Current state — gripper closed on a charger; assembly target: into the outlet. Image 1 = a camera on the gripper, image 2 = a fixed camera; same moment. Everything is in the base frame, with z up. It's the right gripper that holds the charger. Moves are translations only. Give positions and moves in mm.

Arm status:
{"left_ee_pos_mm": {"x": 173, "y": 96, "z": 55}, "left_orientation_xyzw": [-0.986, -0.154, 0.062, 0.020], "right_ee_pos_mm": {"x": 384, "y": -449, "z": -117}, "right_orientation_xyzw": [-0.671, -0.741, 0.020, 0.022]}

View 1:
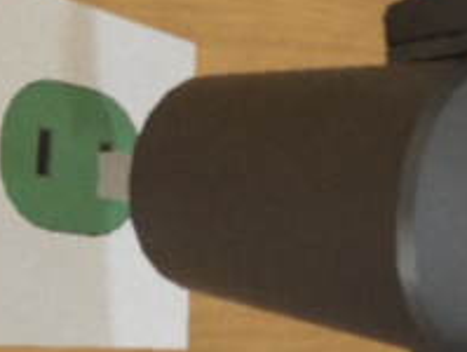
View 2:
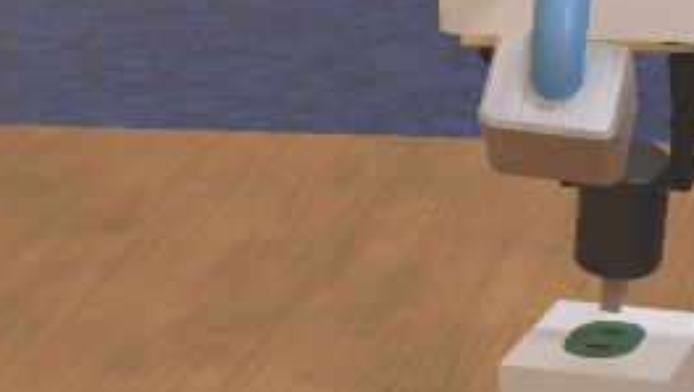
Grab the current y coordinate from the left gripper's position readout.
96

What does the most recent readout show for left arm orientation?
[-0.986, -0.154, 0.062, 0.020]

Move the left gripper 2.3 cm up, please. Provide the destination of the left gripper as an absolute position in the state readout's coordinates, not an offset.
{"x": 173, "y": 96, "z": 78}
